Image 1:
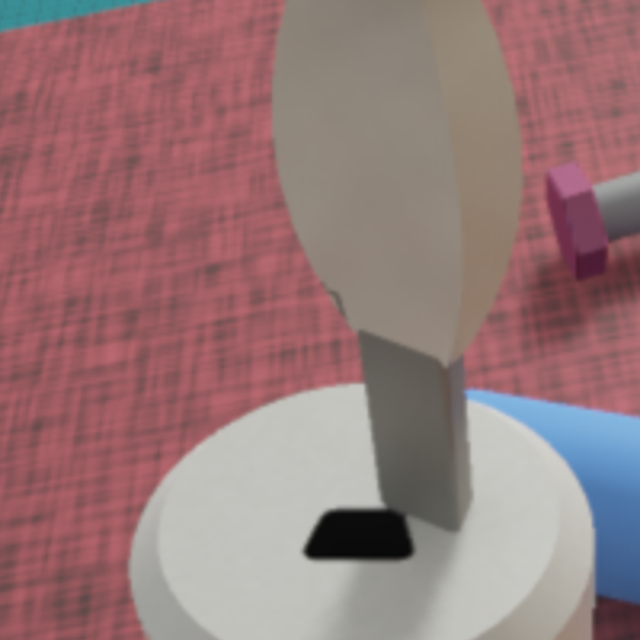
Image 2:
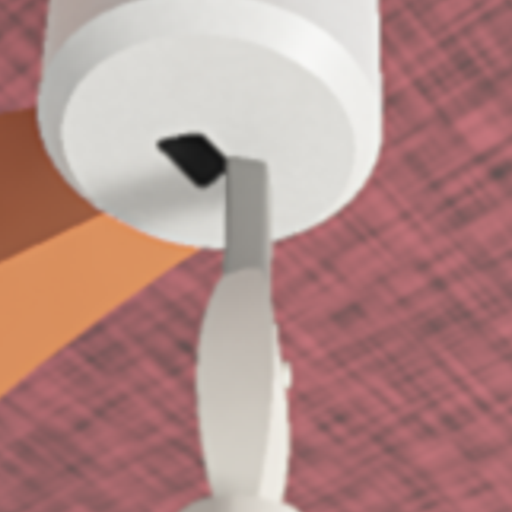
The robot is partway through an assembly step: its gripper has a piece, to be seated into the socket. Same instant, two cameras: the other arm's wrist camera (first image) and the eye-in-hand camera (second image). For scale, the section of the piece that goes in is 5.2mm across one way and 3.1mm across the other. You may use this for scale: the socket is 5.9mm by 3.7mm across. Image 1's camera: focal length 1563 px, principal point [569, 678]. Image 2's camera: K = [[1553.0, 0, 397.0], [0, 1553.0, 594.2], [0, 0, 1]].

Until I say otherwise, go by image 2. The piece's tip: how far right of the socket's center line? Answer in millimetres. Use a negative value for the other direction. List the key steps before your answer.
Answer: Tip at [250, 178], socket at [196, 157]
Gap along the axis ≈ 0.2 mm
Pushed straight in, it lands at [250, 176]
Its miss has a component of 54.2 px right
Scale that way ≈ 13.13 px/mm
Offset = 54.2 / 13.13 = 4.1 mm
Answer: 4.1
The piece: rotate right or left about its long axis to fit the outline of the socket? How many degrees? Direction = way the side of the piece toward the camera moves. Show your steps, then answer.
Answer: Across its tip, its midline runs from [230, 179] to [270, 177]
Matched to the socket, that would run from [233, 185] to [266, 170]
So it's rolled about 29° right
Answer: Left, 29 degrees
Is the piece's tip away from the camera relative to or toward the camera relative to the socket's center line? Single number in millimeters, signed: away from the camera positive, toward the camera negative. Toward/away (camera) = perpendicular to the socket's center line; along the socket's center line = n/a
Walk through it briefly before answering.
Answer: Image 2: tip at [250, 178], socket at [196, 157]
Image 1: tip at [432, 502], socket at [360, 534]
Let g be the gap along the axis, d the offset away from image 2's camera, and s the offset to the right in image 2
s ≈ 4.1 mm
In image 2 it looks 1.2 mm out along the axis: 0.72 g + 0.69 d - 0.02 s = 1.2
In image 1 it looks 1.2 mm out along the axis: 0.7 g - 0.54 d + 0.47 s = 1.2
Solving: g = 0.2 mm, d = 1.6 mm
Answer: 1.6
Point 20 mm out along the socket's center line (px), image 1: [313, 222]
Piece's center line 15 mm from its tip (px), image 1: [410, 279]
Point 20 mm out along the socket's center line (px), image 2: [186, 370]
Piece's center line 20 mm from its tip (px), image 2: [244, 389]
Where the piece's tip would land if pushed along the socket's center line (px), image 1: [432, 504]
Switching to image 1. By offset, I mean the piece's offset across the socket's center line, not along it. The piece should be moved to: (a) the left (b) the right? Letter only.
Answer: a
